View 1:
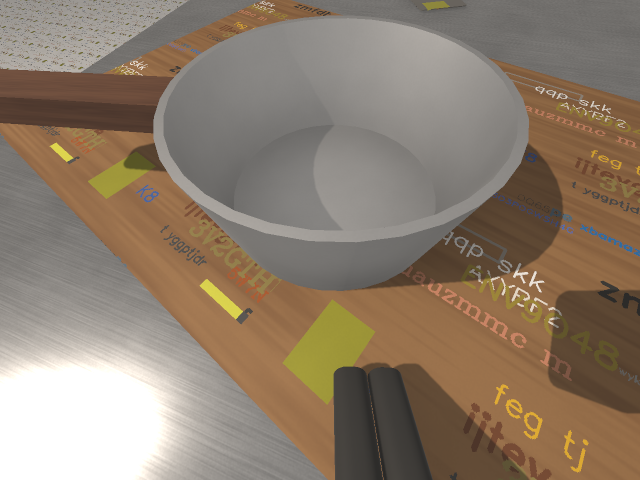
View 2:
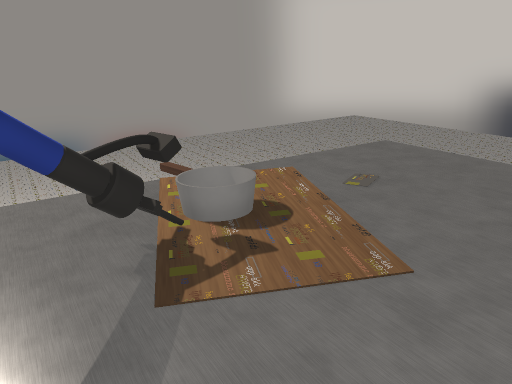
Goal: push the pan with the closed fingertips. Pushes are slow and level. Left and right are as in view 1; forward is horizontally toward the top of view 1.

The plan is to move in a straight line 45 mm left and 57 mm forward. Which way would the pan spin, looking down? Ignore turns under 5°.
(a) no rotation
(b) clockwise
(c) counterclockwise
b
